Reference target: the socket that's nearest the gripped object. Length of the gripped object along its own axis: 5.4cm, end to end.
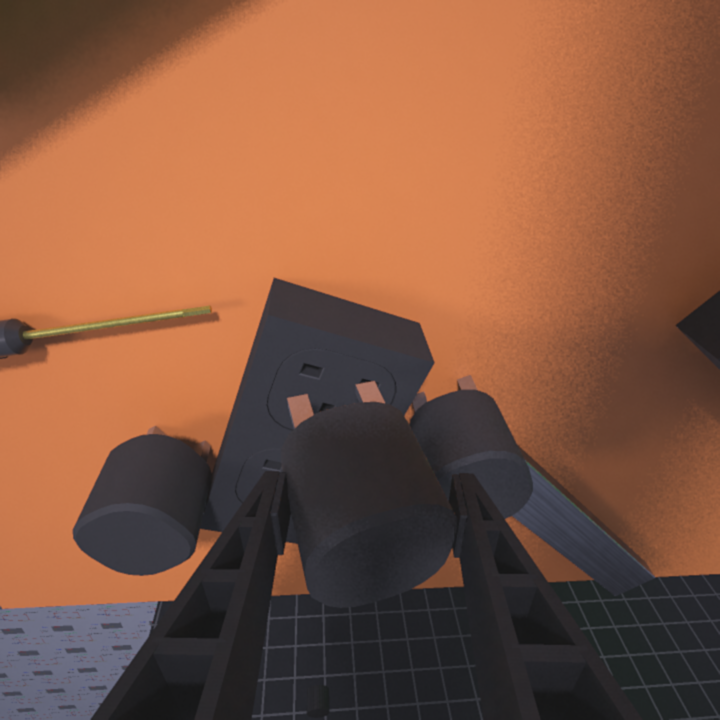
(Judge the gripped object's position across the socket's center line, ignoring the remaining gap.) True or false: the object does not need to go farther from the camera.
False
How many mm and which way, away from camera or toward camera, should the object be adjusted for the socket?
7.8 mm away from the camera.
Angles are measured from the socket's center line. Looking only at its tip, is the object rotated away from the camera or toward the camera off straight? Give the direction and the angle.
Toward the camera, 5°
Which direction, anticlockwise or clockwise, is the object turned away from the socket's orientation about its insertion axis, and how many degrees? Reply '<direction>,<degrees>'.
anticlockwise,22
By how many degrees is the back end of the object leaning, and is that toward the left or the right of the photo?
12°, toward the right.
